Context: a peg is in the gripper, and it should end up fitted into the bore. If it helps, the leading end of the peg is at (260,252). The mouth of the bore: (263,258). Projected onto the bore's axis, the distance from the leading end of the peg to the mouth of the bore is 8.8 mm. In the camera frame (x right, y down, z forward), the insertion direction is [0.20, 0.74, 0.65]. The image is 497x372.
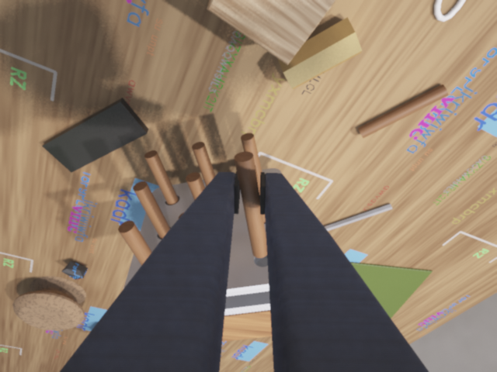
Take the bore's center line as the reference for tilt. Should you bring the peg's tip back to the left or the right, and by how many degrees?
The right, 4°
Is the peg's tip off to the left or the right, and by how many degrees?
The left, 4°
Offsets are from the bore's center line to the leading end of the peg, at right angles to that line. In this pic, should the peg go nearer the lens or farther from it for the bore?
Farther
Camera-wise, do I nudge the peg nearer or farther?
farther
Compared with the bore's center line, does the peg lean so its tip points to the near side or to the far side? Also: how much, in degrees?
near side, 4°
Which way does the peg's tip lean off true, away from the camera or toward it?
Toward
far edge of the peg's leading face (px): (258,246)
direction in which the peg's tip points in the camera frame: [0.14, 0.79, 0.59]
